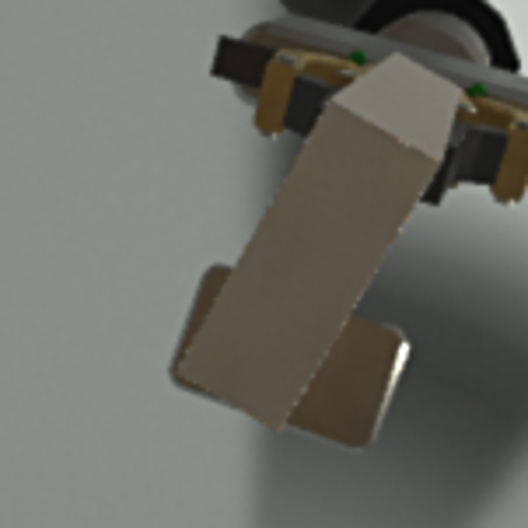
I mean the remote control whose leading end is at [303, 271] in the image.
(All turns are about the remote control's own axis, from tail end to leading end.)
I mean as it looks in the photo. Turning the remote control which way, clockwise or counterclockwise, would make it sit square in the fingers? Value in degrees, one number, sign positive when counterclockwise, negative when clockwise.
14
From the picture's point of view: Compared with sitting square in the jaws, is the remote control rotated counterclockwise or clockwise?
clockwise
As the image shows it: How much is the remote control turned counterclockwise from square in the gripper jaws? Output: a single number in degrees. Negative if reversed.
-14
